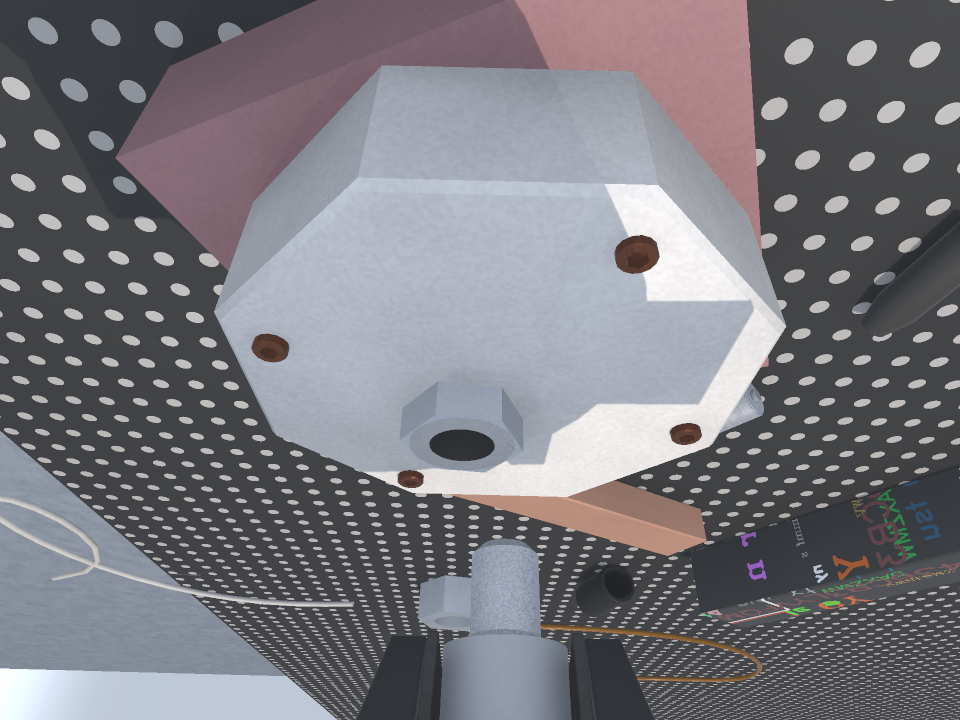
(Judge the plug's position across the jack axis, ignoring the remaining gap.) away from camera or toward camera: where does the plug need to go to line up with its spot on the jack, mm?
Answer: toward camera, 7 mm
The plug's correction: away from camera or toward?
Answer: Toward the camera.
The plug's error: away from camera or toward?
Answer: Away from the camera.
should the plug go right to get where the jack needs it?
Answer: no
